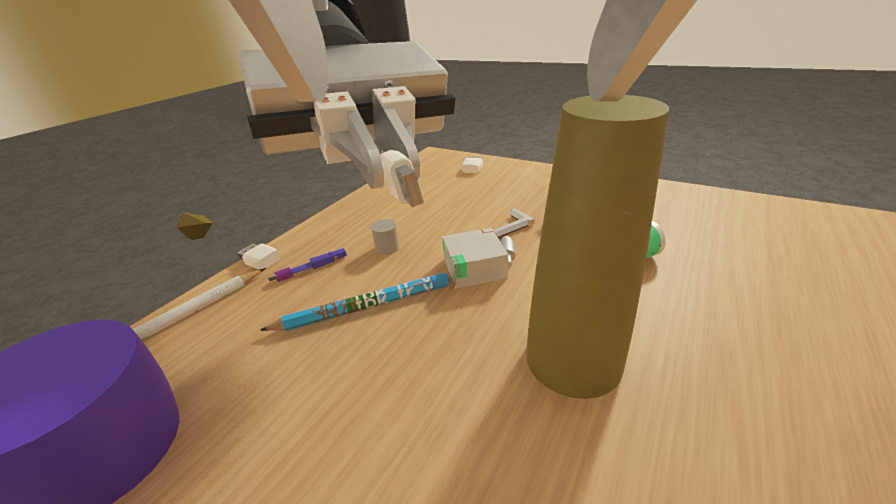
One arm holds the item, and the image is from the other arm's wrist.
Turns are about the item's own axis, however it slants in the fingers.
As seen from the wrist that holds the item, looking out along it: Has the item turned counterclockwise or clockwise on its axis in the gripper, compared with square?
Clockwise

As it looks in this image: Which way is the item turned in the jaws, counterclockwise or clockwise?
Counterclockwise

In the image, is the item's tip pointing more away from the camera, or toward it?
Toward

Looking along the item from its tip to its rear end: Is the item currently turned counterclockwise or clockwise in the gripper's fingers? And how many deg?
12° counterclockwise

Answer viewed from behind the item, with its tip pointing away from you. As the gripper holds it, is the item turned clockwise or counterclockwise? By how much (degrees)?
12° clockwise
